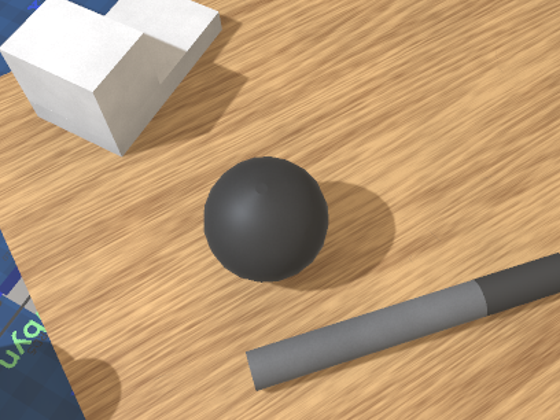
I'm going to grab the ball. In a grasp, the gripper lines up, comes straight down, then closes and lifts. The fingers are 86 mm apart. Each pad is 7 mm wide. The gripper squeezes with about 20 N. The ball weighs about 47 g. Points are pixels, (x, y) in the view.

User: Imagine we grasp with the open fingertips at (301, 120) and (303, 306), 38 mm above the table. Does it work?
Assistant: No
